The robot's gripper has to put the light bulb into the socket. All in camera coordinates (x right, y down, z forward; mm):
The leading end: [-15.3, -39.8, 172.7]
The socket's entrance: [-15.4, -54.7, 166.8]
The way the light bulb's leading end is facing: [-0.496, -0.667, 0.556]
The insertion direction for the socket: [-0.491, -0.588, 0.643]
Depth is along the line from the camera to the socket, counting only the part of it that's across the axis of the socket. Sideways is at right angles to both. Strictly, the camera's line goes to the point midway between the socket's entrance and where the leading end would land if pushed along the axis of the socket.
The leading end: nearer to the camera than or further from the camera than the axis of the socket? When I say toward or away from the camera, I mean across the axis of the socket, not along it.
Further

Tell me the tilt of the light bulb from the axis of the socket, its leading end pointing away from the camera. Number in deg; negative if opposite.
-5.6

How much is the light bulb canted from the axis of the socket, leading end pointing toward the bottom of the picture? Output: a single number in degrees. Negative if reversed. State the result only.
-3.8

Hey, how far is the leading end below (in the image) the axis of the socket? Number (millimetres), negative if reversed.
11.5
